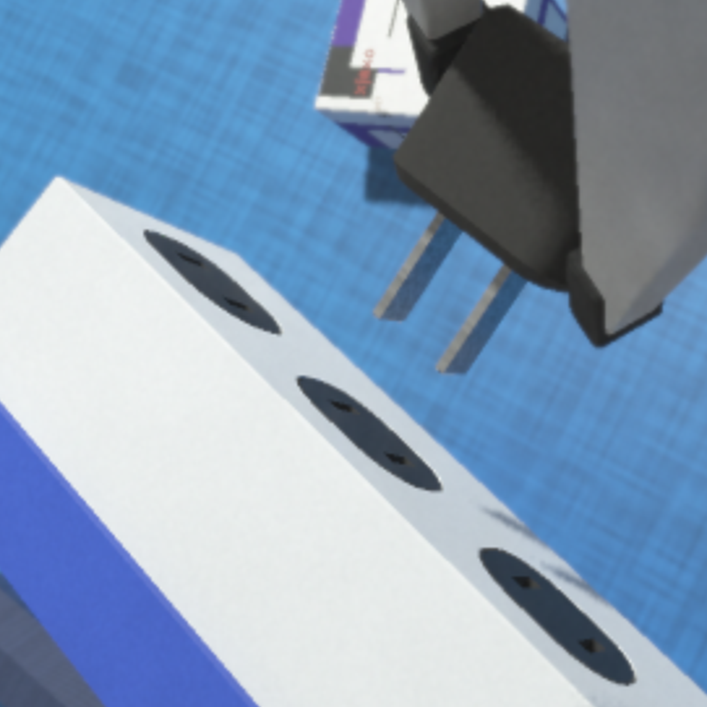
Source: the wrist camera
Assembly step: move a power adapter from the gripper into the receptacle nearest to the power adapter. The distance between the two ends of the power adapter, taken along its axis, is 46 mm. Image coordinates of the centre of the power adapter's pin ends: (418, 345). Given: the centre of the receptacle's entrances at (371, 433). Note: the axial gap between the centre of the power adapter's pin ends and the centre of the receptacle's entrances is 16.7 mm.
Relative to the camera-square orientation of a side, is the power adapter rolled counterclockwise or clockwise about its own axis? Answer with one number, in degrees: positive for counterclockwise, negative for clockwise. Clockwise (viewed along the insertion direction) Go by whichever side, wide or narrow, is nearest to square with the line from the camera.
-28

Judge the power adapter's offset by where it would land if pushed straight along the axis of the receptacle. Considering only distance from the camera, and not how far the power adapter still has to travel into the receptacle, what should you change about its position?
Move it farther from the camera

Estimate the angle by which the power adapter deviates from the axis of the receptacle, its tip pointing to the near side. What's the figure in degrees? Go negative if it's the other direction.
-8

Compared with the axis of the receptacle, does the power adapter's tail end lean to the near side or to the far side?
near side

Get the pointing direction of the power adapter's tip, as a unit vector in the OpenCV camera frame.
[-0.56, 0.81, 0.16]

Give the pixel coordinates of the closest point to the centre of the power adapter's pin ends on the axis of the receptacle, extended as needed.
(439, 346)

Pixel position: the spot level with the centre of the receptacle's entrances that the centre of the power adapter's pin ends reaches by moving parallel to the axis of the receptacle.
(343, 439)

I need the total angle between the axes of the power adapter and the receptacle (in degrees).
9
